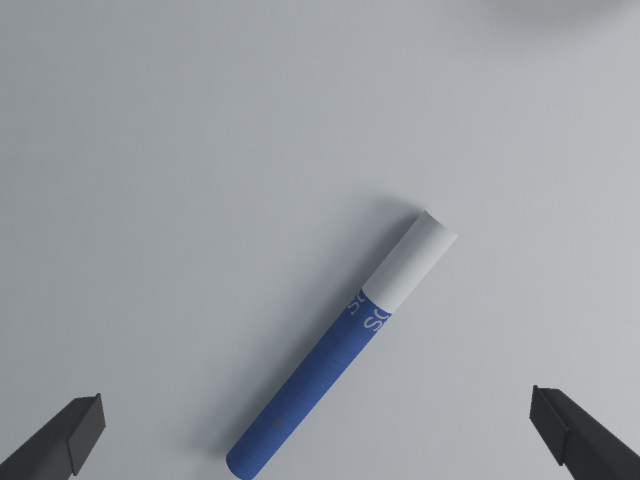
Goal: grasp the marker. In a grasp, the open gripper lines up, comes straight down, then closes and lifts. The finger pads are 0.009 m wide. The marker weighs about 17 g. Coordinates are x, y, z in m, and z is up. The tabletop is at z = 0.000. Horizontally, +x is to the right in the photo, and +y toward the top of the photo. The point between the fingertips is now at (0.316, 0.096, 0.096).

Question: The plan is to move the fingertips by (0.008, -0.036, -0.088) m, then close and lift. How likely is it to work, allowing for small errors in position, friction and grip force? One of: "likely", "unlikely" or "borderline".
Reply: borderline
